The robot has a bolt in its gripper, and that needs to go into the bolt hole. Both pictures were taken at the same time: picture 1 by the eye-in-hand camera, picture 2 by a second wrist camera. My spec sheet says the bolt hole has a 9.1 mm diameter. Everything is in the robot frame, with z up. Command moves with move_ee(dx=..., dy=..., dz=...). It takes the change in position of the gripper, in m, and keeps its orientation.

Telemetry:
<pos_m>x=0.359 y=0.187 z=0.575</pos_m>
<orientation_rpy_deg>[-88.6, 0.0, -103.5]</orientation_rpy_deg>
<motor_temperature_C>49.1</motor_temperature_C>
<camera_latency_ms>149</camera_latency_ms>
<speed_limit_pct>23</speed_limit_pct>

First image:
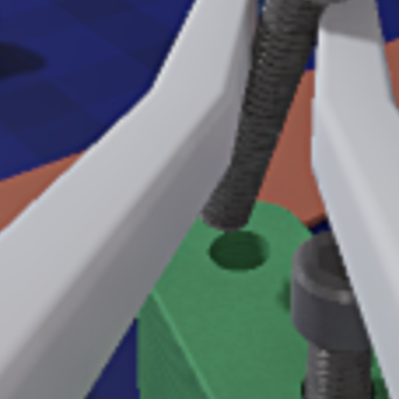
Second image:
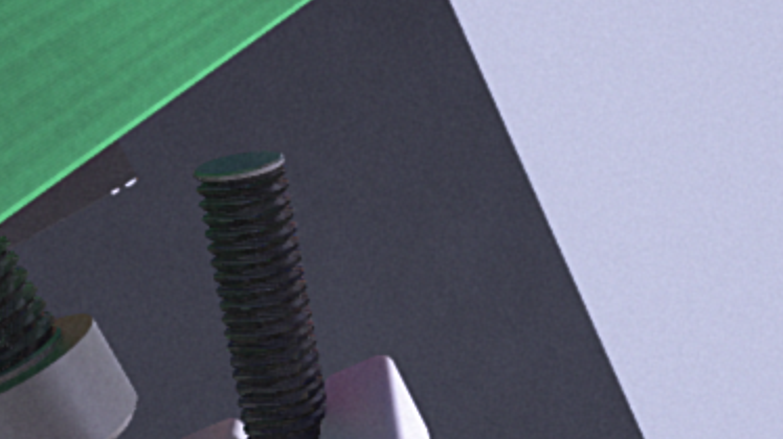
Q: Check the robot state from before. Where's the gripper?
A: x=0.359 y=0.187 z=0.575

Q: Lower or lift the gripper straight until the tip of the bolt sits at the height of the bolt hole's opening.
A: move_ee(dx=0.000, dy=0.000, dz=-0.010)
